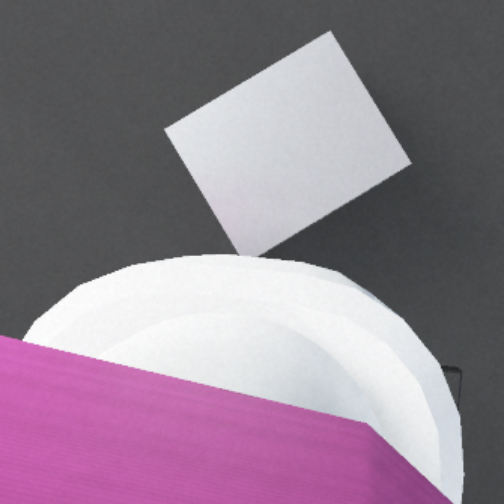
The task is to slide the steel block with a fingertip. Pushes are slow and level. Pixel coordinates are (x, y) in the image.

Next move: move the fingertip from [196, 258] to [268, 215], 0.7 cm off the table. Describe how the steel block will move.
It slides, and turns counterclockwise by about 20° (seen from above).
